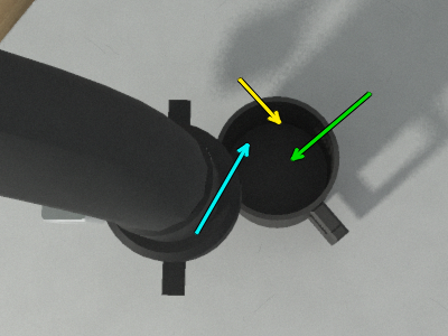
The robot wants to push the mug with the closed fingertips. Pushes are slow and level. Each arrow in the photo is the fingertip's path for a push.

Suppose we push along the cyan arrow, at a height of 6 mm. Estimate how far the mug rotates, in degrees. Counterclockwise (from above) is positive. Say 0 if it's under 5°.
-55
